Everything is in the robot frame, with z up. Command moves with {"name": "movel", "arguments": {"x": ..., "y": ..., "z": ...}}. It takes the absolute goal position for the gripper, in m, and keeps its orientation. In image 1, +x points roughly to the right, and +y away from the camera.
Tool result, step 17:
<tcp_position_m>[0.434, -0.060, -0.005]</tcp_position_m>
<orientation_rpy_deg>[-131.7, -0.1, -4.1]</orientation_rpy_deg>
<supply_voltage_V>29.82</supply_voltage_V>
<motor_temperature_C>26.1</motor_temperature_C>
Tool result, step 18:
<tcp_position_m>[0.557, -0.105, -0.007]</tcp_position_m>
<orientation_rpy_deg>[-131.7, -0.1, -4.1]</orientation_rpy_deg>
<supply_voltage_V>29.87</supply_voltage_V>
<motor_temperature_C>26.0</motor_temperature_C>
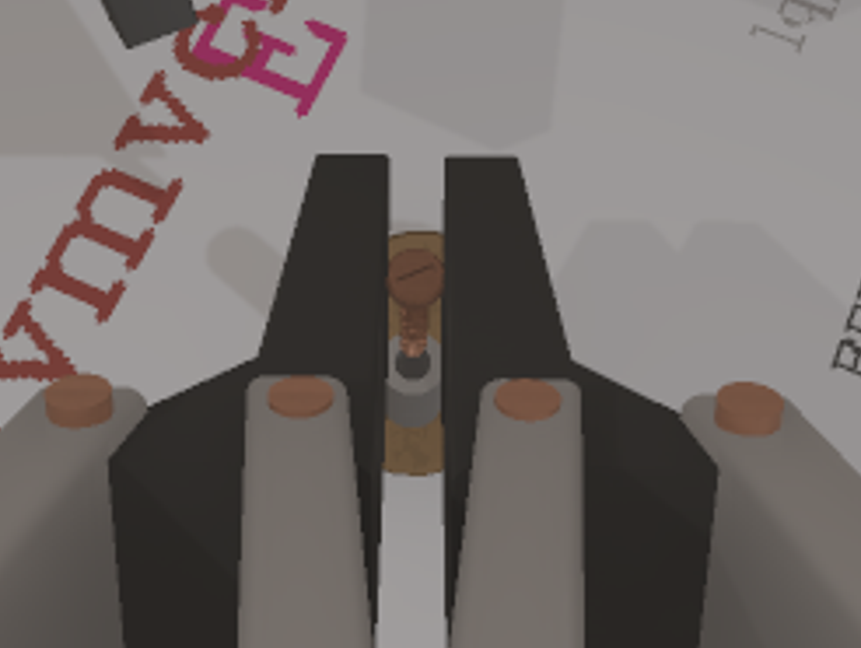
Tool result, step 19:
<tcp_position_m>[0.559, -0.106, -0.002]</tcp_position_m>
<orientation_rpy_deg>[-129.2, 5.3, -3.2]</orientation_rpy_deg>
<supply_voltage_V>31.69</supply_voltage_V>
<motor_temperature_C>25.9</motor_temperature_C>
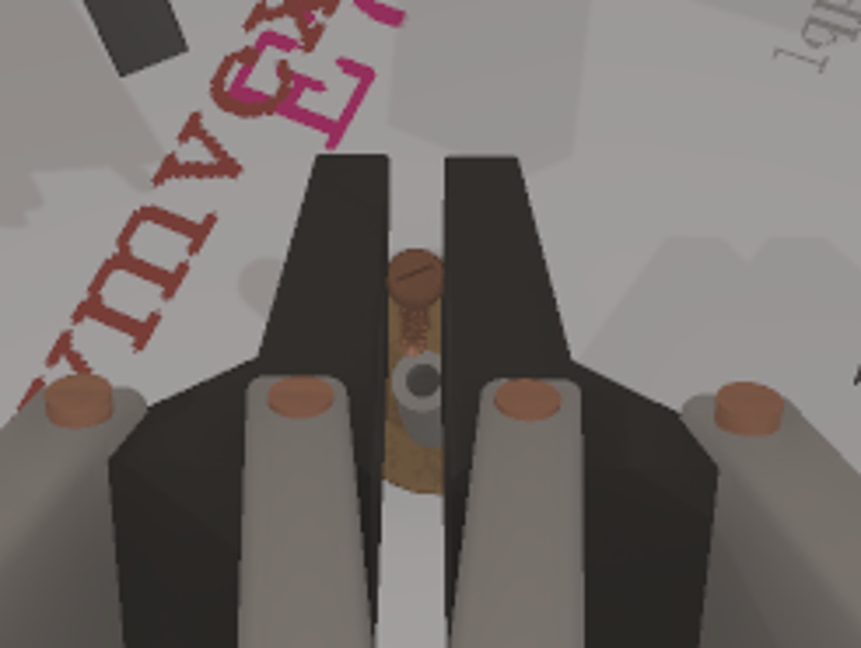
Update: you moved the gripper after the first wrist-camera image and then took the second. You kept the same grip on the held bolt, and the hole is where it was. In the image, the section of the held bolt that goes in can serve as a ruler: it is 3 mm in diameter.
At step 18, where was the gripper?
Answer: [0.557, -0.105, -0.007]

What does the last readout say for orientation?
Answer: [-129.2, 5.3, -3.2]

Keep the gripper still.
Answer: {"name": "movel", "arguments": {"x": 0.559, "y": -0.106, "z": -0.002}}
